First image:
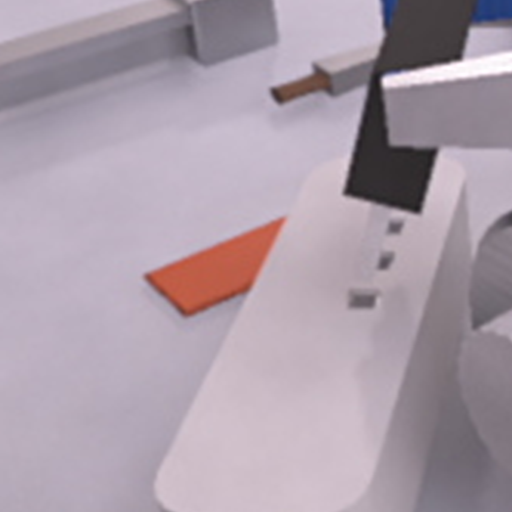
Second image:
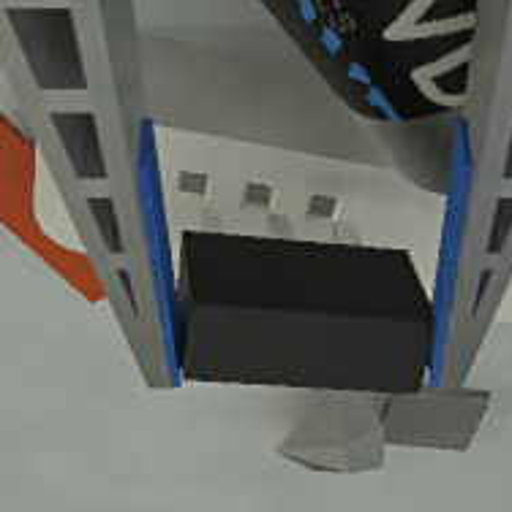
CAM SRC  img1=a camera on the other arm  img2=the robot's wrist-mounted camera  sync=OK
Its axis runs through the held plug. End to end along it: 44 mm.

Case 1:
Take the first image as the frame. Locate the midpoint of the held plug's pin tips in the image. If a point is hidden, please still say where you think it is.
(375, 233)
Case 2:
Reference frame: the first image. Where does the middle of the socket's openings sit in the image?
(376, 260)
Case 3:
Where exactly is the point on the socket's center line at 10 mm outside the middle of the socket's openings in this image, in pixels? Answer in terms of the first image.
(370, 212)
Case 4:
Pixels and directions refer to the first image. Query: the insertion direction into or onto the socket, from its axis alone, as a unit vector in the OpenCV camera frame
[0.07, 0.92, 0.40]
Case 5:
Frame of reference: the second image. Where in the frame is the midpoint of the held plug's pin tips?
(276, 224)
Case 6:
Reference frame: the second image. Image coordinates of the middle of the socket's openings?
(259, 197)
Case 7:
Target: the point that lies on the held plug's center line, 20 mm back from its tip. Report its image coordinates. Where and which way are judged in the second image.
(290, 277)
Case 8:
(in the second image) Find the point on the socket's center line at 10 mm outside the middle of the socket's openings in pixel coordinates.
(258, 236)
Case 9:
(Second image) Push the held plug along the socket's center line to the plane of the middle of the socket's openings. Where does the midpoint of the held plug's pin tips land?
(277, 194)
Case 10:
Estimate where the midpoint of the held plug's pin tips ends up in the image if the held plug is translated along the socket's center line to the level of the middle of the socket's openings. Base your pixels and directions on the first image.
(380, 270)
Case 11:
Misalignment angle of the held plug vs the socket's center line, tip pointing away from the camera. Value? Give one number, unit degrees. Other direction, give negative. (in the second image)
18
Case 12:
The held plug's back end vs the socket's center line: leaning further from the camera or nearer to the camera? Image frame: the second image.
Nearer
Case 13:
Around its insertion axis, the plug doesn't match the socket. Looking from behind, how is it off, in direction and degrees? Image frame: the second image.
Counter-clockwise by 3°
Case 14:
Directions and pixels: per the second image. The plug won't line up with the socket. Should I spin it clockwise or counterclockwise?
Spin it 3° clockwise.
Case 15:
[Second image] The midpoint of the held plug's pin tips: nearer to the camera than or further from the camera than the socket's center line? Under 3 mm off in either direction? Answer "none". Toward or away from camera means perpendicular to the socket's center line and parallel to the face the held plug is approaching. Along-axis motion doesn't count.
none
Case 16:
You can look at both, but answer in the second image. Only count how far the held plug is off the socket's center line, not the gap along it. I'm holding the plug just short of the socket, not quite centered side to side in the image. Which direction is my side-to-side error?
Rightward.
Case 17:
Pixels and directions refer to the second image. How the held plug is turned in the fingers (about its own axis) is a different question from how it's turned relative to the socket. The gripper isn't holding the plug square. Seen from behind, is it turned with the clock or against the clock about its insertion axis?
It's turned with the clock.
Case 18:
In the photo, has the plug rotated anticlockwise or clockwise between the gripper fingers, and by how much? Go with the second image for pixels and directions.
It has rotated 9° clockwise between the fingers.
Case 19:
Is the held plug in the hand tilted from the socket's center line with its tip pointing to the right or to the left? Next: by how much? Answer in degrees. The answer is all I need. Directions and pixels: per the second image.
7° left
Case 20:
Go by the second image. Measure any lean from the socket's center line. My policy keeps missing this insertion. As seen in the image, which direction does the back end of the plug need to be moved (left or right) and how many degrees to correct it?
Left, 7 degrees
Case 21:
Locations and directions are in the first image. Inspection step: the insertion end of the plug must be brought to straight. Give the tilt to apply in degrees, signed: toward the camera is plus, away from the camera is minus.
9°
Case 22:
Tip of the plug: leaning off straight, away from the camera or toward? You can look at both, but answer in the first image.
Away
